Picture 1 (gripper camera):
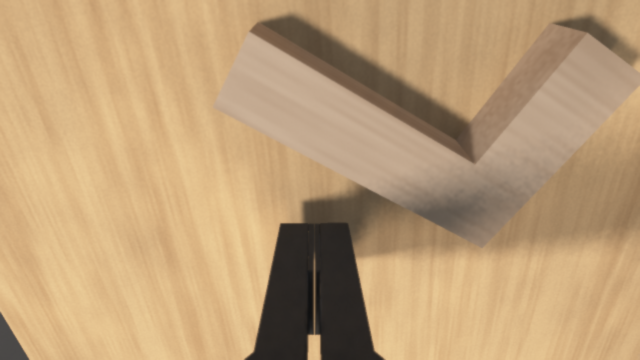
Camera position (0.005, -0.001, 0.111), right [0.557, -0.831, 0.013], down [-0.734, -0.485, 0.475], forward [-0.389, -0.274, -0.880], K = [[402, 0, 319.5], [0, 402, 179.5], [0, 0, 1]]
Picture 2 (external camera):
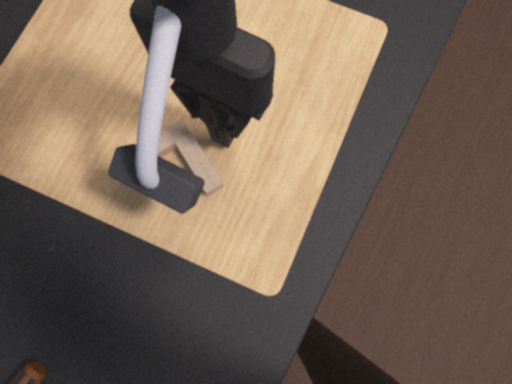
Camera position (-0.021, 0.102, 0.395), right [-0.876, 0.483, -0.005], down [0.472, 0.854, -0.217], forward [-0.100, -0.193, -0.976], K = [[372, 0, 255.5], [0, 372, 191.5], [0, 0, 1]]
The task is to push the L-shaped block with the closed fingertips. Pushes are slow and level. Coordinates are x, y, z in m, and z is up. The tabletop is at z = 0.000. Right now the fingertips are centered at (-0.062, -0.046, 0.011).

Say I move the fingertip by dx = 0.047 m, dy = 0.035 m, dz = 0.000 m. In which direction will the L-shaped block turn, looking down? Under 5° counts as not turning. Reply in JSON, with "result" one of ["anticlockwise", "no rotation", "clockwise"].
{"result": "clockwise"}

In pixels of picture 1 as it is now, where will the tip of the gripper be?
(300, 66)

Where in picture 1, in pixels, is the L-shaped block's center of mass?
(426, 133)

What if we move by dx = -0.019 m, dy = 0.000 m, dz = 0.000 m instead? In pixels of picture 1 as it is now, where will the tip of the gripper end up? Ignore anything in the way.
(283, 291)

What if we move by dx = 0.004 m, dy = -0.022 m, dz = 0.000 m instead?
(376, 276)
